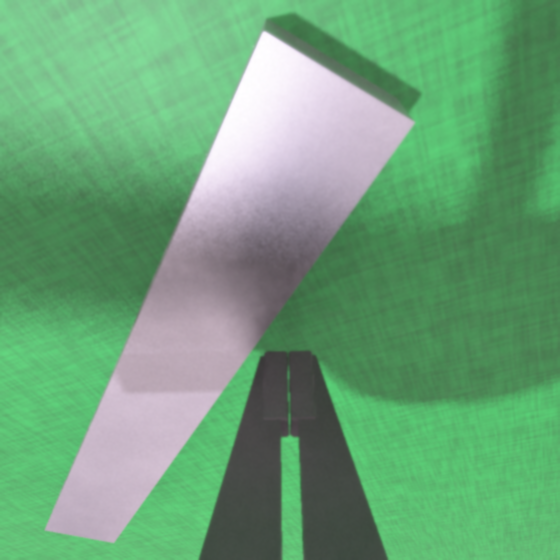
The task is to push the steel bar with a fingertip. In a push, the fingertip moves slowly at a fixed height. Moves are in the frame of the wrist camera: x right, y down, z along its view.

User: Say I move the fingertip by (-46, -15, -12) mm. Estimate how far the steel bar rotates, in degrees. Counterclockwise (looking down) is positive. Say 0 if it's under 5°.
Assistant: 23
